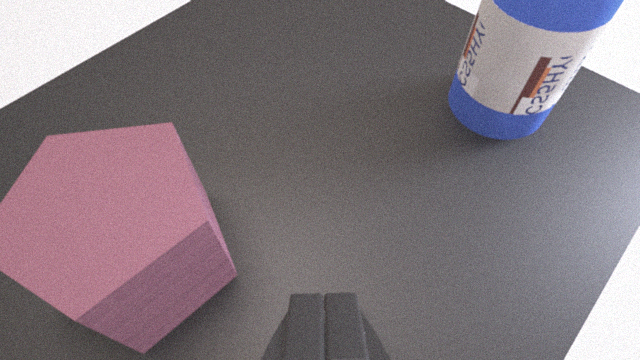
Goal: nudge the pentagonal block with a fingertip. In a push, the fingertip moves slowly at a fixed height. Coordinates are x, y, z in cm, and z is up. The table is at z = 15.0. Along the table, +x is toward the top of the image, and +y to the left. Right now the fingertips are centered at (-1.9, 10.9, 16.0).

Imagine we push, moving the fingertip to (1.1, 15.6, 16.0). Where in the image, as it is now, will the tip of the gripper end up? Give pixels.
(181, 214)

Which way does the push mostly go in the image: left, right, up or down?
left

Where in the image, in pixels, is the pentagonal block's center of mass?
(128, 234)

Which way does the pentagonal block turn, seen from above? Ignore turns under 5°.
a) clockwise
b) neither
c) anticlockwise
c

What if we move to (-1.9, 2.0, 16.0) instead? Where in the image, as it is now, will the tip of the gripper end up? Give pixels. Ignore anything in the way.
(628, 304)

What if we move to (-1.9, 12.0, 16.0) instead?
(284, 306)
